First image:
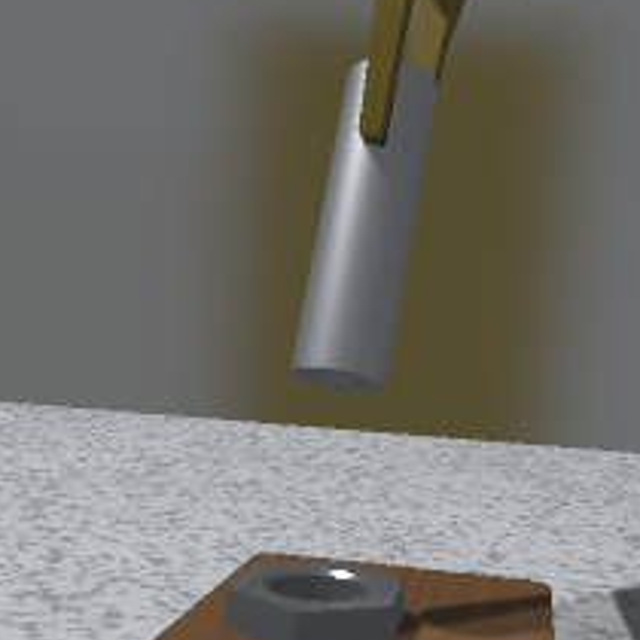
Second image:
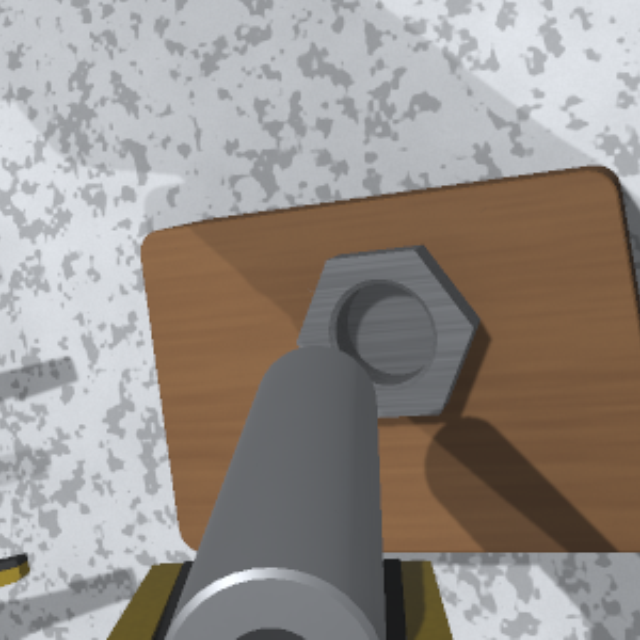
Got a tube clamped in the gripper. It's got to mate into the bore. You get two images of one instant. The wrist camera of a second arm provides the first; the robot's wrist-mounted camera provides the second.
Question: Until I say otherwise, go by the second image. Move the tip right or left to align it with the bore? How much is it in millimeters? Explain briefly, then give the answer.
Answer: Tip at (316, 405), bore at (381, 335)
Gap along the axis ≈ 47.3 mm
Pushed straight in, it lands at (388, 342)
Its miss has a component of 6.6 px right
Scale that way ≈ 4.17 px/mm
Offset = 6.6 / 4.17 = 1.6 mm
So: left, 1.6 mm
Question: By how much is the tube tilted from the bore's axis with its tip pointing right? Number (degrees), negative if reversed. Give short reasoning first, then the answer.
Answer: Tip at (316, 405)
50 mm back along its center line: (293, 548)
If it were straight, that would be at (176, 528)
The difference has a component of 110.7 px right
At about 7.42 px/mm, that's 110.7 / 7.42 = 14.9 mm
Its tail end leans asin(14.9 / 50) = 17° that way, so its tip points left
So: -17
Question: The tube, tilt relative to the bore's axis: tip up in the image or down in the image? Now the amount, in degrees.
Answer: up, 1 deg
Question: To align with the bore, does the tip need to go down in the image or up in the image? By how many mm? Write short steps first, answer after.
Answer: Tip at (316, 405), bore at (381, 335)
Gap along the axis ≈ 47.3 mm
Pushed straight in, it lands at (388, 342)
Its miss has a component of 6.6 px down in the image
Scale that way ≈ 4.31 px/mm
Offset = 6.6 / 4.31 = 1.5 mm
So: up, 1.5 mm
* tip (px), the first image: (337, 379)
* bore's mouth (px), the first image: (318, 583)
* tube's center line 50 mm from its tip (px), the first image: (375, 176)
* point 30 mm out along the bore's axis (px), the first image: (324, 455)
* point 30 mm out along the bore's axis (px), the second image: (339, 370)
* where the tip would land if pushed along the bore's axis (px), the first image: (326, 582)
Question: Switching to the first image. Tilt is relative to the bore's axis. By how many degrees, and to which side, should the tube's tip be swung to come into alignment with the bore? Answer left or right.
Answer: 7 degrees, right
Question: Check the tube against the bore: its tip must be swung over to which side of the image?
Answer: Right
